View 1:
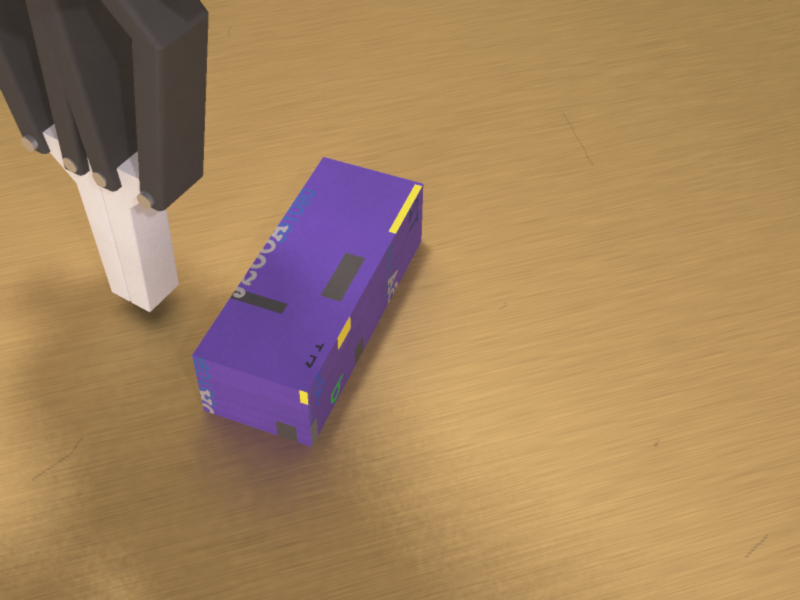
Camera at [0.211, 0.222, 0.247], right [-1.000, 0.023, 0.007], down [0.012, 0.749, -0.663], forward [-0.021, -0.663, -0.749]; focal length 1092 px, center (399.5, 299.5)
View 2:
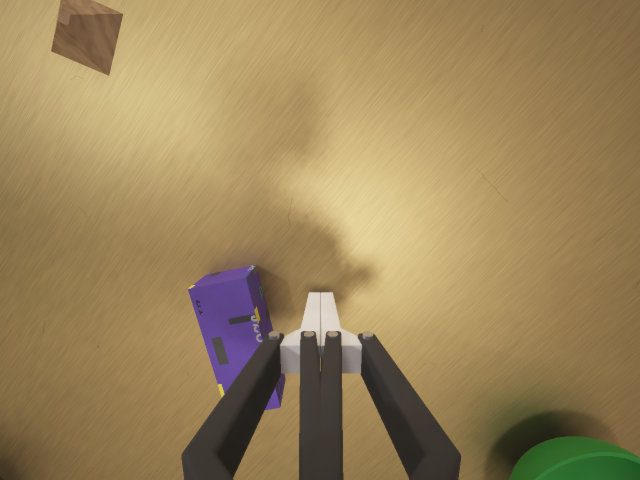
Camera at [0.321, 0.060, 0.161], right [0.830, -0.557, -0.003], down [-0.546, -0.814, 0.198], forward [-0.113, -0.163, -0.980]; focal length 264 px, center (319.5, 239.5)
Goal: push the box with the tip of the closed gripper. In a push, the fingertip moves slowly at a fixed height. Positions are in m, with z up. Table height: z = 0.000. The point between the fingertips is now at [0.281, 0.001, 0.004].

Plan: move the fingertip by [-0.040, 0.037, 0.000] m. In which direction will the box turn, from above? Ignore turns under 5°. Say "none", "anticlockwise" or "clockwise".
anticlockwise

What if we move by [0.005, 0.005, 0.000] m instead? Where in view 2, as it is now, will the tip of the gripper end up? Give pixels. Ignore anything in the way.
[323, 292]
